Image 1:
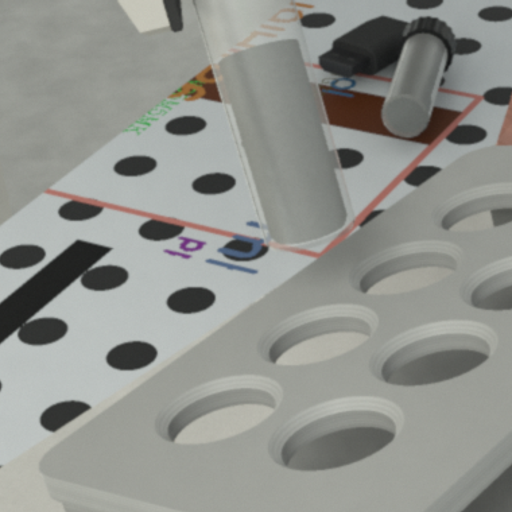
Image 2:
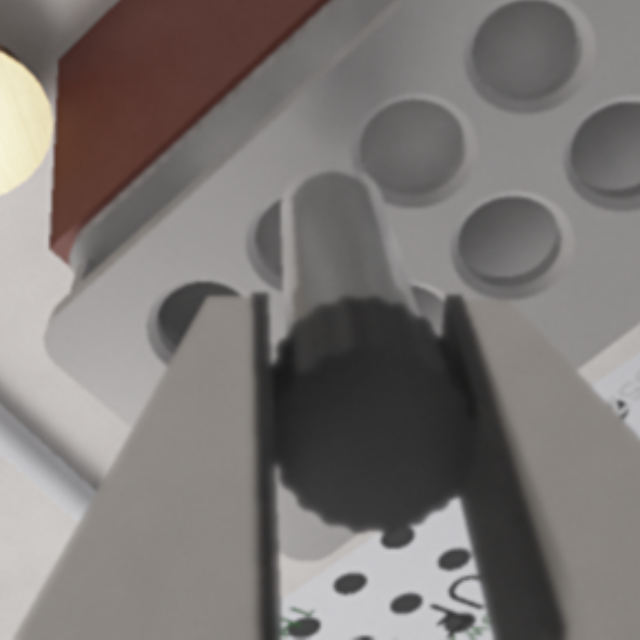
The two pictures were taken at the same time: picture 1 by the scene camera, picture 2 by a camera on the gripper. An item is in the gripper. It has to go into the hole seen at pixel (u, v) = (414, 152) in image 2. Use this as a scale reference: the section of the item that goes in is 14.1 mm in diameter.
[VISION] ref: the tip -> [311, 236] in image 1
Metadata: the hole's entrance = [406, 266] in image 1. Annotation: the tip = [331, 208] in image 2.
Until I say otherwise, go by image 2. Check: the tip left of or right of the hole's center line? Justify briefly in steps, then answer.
Tip at [331, 208], hole at [414, 152]
Gap along the axis ≈ 10.4 mm
Pushed straight in, it lands at [326, 173]
Its miss has a component of 90.6 px left
Scale that way ≈ 6.8 px/mm
Offset = 90.6 / 6.8 = 13.3 mm
=> left
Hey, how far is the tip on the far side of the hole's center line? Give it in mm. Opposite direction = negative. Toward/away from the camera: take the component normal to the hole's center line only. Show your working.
Image 2: tip at [331, 208], hole at [414, 152]
Image 1: tip at [311, 236], hole at [406, 266]
Let g be the gap along the axis, d the offset away from image 2's camera, and s the offset to the right in image 2
s ≈ -13.3 mm
In image 2 it looks 3.8 mm out along the axis: 0.46 g + 0.88 d + 0.09 s = 3.8
In image 1 it looks 7.9 mm out along the axis: 0.92 g - 0.38 d + 0.12 s = 7.9
Solving: g = 10.4 mm, d = 0.2 mm
=> 0.2
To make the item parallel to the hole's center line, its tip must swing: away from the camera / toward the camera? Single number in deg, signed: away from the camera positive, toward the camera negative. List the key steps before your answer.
If it were straight, the item would be seen about 30° from end-on
It's seen about 22° from end-on
Its back end leans 30 - 22 = 8° toward the camera, so its tip points away from the camera
=> -8
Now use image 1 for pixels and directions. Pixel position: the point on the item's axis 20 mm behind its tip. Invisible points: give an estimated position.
[274, 108]
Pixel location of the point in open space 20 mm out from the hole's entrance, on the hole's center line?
[376, 147]
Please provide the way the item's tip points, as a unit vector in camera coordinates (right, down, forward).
[0.25, 0.90, 0.36]
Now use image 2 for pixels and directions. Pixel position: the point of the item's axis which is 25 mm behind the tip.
[346, 294]
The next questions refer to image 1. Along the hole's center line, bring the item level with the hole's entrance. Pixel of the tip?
[328, 297]
